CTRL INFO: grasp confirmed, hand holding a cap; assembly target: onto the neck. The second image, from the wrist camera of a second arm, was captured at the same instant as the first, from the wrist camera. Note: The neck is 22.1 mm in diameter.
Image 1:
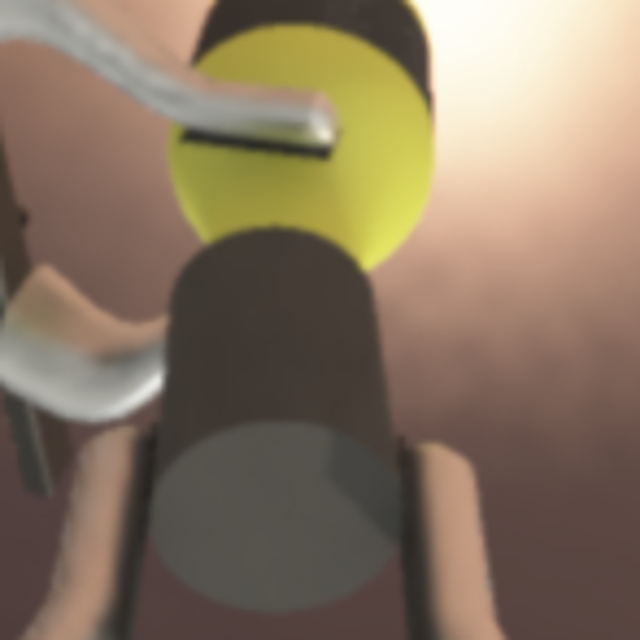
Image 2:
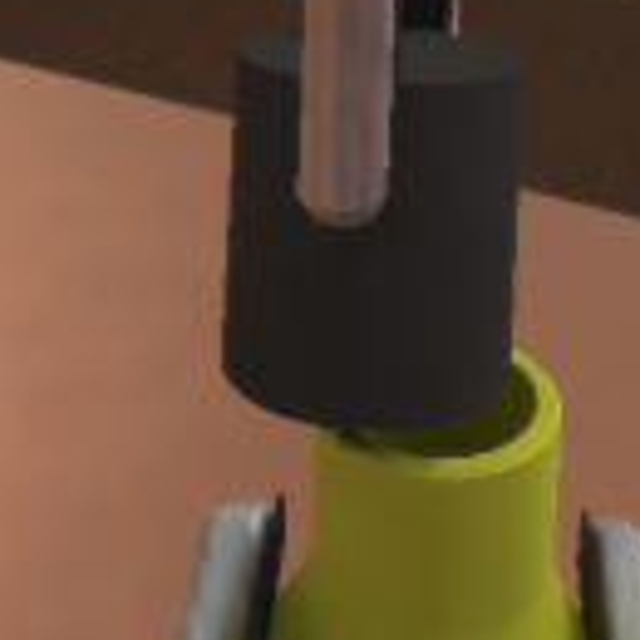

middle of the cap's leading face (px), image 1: (272, 308)
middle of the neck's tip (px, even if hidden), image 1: (271, 338)
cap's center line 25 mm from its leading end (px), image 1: (276, 491)
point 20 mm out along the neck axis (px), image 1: (250, 478)
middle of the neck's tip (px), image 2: (437, 393)
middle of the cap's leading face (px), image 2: (366, 362)
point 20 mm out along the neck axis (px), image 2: (446, 181)
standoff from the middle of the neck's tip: 1.9 mm
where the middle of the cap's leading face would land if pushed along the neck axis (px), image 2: (365, 382)
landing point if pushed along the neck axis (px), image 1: (274, 297)

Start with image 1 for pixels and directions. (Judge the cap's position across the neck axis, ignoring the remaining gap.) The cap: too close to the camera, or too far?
Too close

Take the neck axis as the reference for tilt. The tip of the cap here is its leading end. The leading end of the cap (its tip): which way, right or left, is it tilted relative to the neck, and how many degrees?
Left, 7.9°

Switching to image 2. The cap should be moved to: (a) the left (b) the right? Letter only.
b
